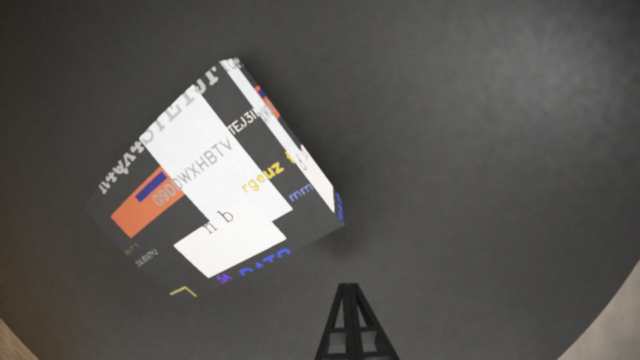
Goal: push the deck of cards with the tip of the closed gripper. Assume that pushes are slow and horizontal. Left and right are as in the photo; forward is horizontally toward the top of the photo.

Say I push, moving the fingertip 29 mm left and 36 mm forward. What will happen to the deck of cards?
It slides, and turns counterclockwise by about 10° (seen from above).

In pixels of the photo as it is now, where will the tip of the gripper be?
[268, 215]

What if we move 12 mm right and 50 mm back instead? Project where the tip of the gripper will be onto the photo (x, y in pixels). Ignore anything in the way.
[364, 344]

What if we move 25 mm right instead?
[406, 283]
